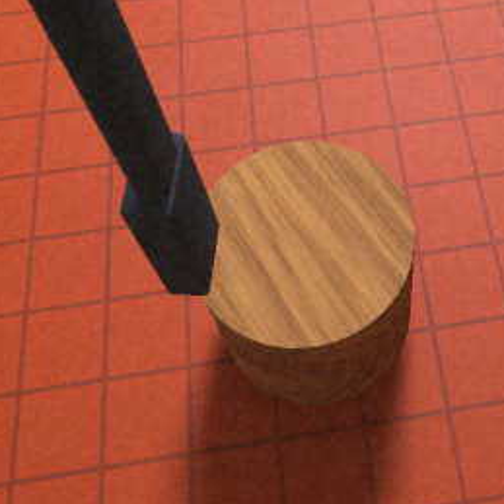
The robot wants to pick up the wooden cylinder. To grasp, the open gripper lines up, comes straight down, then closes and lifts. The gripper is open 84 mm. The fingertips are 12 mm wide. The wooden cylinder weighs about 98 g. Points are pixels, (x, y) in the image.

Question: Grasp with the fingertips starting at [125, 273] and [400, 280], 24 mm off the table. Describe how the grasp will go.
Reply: A finger hits the wooden cylinder on the way in.
